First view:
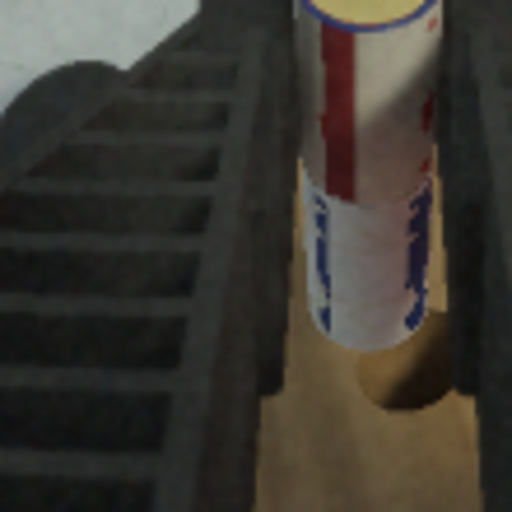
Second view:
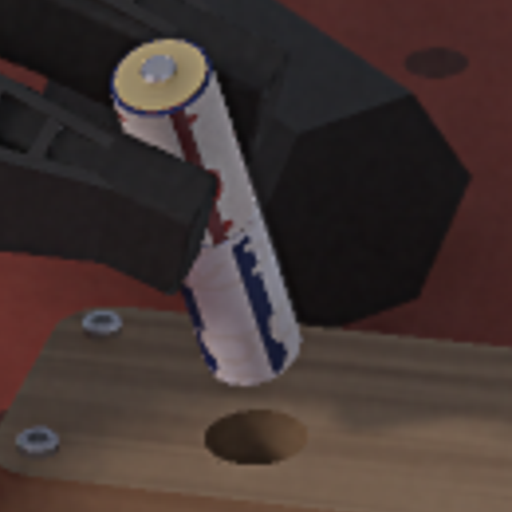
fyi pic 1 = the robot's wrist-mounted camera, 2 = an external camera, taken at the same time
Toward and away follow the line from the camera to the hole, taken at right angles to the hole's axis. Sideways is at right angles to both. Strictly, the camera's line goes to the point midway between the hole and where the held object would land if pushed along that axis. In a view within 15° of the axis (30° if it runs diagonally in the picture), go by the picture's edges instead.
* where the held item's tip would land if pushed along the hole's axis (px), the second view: (256, 436)
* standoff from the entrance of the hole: 11.0 mm
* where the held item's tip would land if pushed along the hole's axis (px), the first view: (411, 359)

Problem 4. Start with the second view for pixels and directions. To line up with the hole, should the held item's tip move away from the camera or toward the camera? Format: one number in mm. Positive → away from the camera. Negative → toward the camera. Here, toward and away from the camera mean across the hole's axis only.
-0.1
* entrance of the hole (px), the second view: (256, 437)
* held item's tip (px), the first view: (368, 302)

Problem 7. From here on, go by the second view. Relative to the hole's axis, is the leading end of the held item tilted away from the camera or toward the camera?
away
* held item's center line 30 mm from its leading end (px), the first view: (368, 96)
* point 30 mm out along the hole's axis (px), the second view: (246, 194)

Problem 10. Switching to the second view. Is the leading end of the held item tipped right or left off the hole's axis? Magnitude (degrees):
right, 10.8°
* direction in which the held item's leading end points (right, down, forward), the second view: [0.24, 0.63, 0.74]
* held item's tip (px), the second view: (253, 348)
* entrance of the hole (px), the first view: (412, 359)
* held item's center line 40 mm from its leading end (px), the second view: (169, 101)

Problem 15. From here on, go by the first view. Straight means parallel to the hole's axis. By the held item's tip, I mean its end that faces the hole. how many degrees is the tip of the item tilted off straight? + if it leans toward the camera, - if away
-11.9°

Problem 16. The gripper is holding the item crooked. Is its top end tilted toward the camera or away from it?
toward
